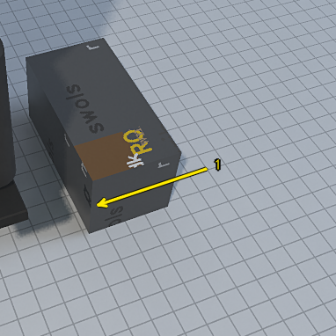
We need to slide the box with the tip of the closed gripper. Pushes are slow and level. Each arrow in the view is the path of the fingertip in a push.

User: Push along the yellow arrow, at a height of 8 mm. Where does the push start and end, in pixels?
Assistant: From (205, 169) to (98, 204)

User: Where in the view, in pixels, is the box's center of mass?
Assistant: (96, 131)

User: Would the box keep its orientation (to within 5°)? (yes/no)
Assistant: no
